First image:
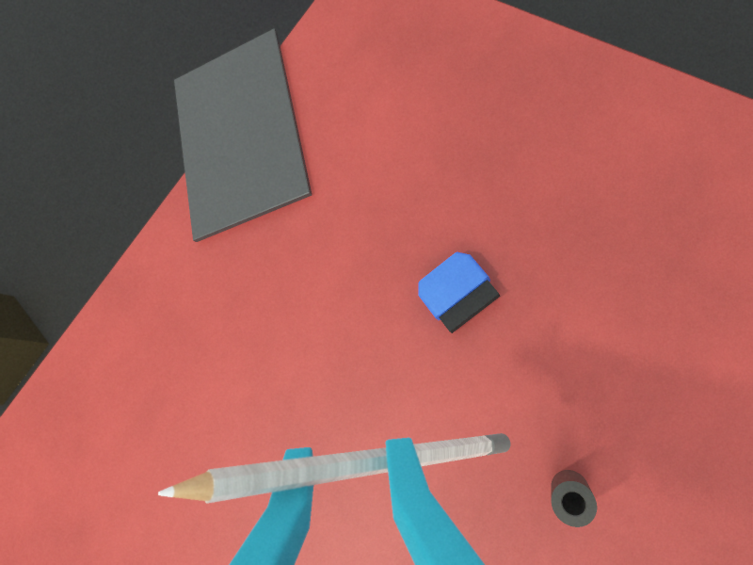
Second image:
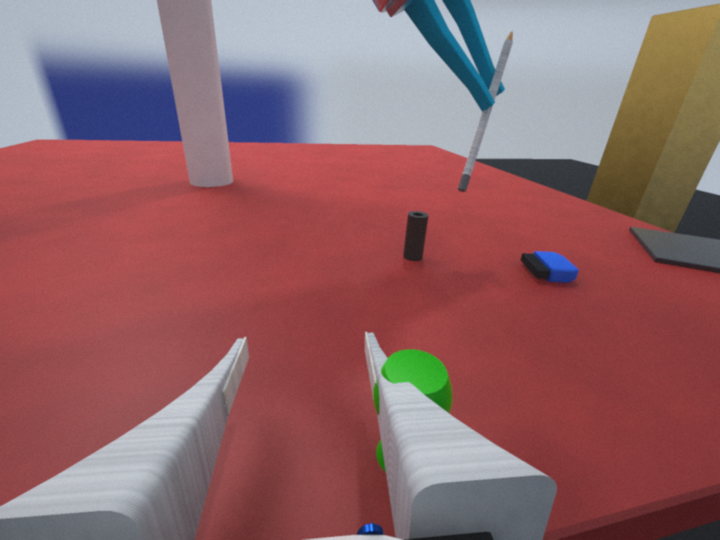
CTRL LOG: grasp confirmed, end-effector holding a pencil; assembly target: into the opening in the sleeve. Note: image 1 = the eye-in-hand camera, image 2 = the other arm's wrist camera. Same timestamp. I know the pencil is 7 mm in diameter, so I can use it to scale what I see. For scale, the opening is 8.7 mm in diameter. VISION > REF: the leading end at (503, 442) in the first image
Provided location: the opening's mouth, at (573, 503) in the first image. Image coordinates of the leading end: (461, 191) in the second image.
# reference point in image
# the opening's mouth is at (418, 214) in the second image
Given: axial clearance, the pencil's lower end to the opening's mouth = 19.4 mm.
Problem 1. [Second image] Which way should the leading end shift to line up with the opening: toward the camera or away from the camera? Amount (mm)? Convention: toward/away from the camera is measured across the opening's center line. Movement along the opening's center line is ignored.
toward, 12.7 mm
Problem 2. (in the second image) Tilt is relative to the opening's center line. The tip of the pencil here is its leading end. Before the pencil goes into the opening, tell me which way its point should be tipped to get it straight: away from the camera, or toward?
Away
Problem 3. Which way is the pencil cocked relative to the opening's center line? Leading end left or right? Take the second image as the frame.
left
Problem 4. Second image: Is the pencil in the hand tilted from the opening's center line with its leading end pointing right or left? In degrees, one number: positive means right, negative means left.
-8
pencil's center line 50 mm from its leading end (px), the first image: (418, 455)
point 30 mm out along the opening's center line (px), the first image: (577, 519)
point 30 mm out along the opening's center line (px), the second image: (423, 177)
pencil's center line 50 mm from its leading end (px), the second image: (480, 130)
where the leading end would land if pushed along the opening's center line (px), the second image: (457, 214)
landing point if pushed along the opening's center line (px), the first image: (507, 439)
